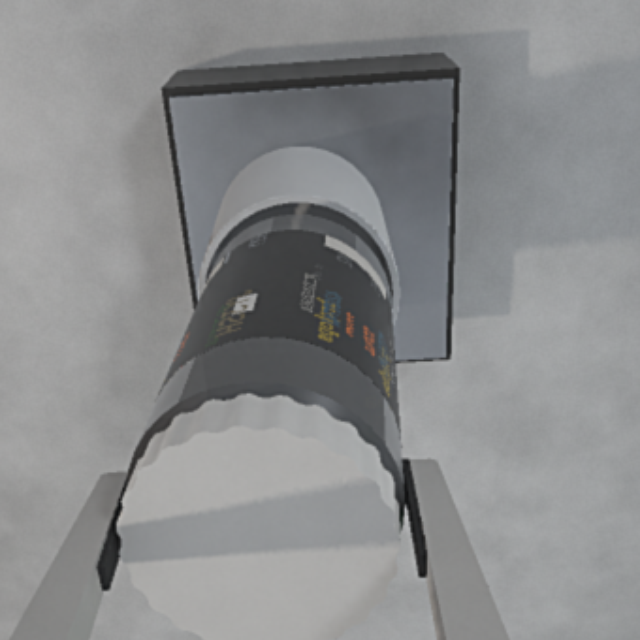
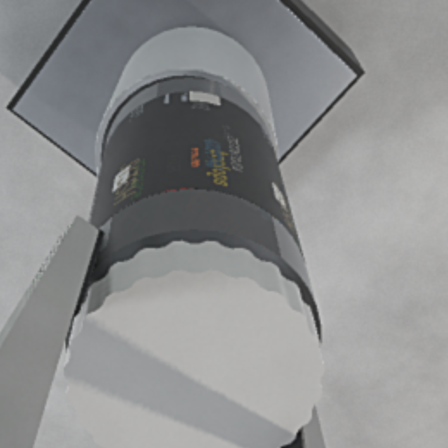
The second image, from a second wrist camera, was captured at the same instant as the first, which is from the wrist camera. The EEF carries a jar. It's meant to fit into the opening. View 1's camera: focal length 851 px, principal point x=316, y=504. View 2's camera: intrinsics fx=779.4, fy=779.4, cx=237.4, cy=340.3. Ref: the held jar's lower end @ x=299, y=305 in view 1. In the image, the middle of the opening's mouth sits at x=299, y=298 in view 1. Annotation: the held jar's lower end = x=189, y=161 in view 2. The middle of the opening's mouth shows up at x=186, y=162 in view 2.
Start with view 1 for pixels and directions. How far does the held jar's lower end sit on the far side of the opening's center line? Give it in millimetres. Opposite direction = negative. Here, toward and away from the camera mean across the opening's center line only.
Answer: 2
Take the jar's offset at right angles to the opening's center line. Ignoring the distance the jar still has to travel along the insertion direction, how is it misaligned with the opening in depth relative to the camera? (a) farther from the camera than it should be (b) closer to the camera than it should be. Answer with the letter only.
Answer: a
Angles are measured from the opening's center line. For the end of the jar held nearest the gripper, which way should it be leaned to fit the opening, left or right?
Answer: right
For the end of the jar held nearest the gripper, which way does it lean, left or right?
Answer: left
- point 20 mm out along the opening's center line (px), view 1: x=298, y=323
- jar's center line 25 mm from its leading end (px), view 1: x=293, y=338
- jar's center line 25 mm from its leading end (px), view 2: x=190, y=191
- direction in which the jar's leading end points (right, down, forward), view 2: [-0.06, -0.56, 0.82]
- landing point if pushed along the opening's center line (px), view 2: x=190, y=159
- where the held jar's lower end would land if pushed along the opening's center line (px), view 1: x=299, y=303
